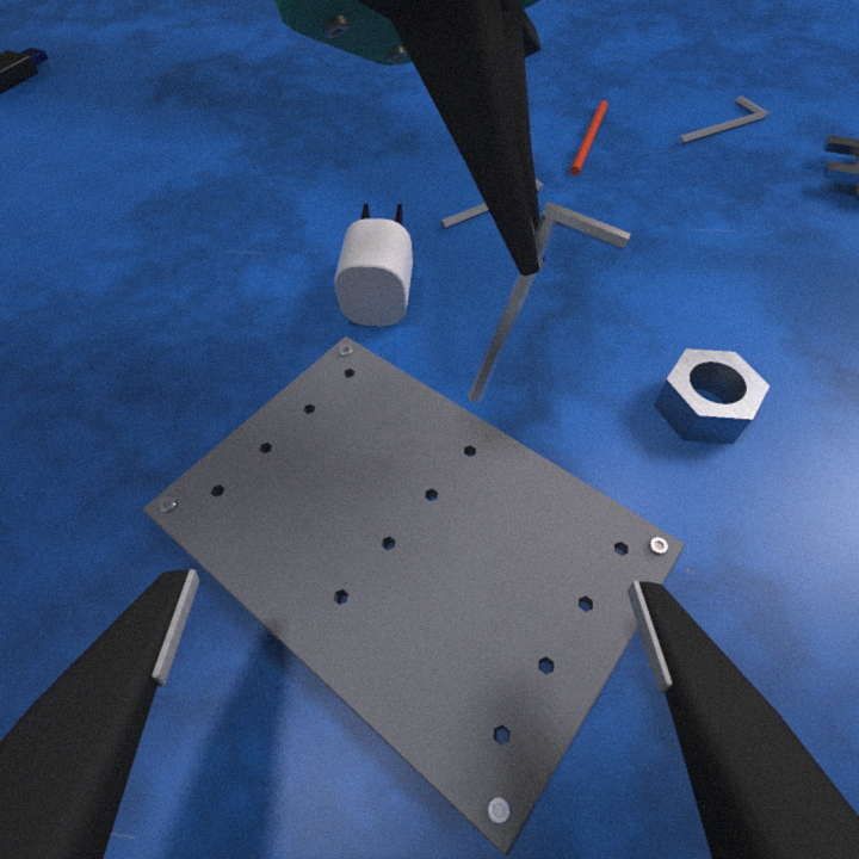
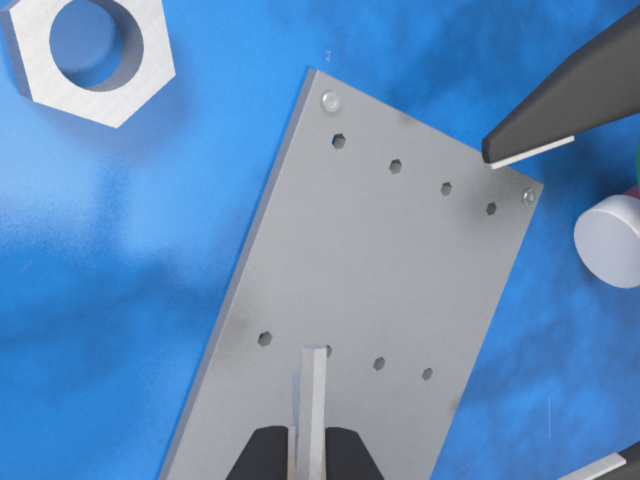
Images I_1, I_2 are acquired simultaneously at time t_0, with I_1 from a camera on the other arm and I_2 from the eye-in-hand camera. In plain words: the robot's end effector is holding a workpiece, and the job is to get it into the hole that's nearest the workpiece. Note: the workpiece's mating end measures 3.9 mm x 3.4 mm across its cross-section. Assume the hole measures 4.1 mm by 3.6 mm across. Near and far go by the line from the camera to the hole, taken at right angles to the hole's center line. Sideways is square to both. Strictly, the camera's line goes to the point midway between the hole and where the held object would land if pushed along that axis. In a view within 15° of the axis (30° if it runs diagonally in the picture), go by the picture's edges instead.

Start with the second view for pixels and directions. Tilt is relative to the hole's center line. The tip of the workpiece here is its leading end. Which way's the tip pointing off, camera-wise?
Away from the camera.

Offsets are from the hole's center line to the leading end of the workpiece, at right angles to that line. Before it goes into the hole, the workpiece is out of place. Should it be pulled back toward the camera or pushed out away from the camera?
Pushed out

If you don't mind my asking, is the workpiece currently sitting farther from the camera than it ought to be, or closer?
closer
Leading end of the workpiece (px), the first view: (474, 399)
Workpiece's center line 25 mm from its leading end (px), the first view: (510, 314)
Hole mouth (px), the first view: (469, 451)
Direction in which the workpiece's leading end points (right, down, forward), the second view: [-0.05, -0.06, 1.00]
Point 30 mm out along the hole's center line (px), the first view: (473, 388)
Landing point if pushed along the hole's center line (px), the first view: (471, 443)

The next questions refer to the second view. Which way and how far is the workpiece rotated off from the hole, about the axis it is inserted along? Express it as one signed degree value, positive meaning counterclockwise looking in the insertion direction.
+18°

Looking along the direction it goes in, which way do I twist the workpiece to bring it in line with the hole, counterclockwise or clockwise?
Twist it 18° clockwise.
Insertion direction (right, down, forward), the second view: [-0.52, -0.24, 0.82]
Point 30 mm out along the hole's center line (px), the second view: (332, 392)
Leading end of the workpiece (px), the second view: (299, 379)
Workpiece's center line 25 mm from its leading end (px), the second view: (303, 416)
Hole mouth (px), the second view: (265, 339)
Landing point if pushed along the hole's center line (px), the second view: (253, 341)

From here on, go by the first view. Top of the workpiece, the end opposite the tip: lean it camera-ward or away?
Camera-ward
